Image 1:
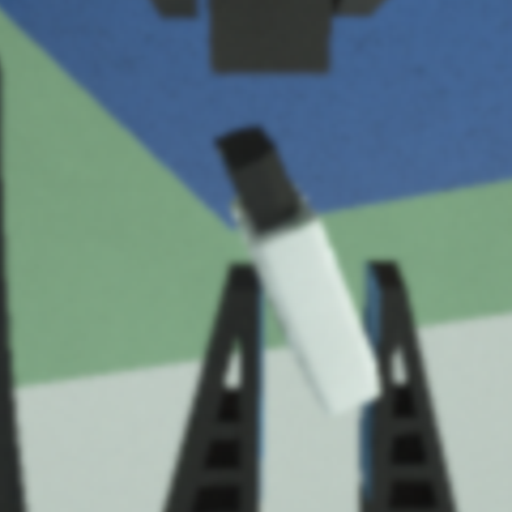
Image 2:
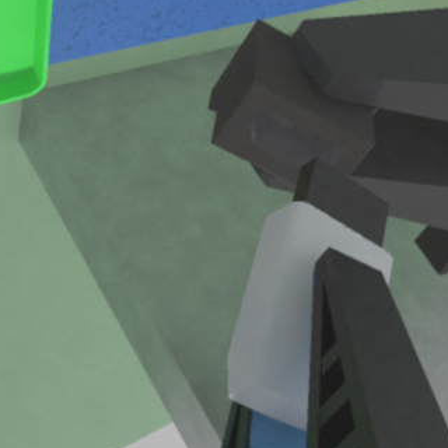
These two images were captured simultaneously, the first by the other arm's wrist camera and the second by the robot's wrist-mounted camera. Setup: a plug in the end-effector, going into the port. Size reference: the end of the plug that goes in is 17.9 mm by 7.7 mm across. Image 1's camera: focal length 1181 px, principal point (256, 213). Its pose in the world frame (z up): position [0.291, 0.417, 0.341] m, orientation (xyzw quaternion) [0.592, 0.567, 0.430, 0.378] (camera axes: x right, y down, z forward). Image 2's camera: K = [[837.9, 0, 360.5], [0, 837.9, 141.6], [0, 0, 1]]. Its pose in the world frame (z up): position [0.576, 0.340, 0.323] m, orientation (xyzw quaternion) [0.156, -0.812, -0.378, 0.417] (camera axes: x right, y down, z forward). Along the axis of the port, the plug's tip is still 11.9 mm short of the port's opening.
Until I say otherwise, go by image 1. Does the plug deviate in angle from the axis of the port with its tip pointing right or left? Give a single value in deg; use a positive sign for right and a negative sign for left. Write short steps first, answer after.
Tip at (244, 143)
30 mm back along its center line: (311, 309)
If it were straight, that would be at (244, 322)
The difference has a component of 66.6 px right
At about 6.25 px/mm, that's 66.6 / 6.25 = 10.7 mm
Its back end leans asin(10.7 / 30) = 21° that way, so its tip points left
Answer: -21
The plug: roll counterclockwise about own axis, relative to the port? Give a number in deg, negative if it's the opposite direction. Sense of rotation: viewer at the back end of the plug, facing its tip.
-8
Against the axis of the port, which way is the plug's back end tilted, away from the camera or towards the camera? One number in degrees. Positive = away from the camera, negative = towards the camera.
1
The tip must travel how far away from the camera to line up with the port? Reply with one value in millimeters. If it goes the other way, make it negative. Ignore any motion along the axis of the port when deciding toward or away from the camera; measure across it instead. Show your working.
Image 1: tip at (244, 143), port at (265, 52)
Image 2: tip at (341, 187), port at (293, 144)
Let g be the gap along the axis, d the offset away from image 1's camera, and s the offset to the right in image 1
s ≈ -3.1 mm
In image 1 it looks 13.7 mm out along the axis: 0.97 g - 0.24 d = 13.7
In image 2 it looks 9.2 mm across the axis (right is positive): -0.9 d - 0.44 s = 9.2
Solving: g = 12.0 mm, d = -8.7 mm
Answer: 8.7
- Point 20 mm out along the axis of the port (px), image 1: (264, 174)
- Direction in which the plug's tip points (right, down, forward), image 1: [-0.35, -0.86, -0.36]
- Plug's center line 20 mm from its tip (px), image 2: (320, 280)
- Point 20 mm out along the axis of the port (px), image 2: (290, 207)
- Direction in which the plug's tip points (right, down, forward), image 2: [0.16, -0.77, 0.62]
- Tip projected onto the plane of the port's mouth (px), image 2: (339, 151)
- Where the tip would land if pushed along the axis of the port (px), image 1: (244, 66)
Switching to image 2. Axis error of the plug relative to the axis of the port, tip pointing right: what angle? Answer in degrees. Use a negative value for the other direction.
11
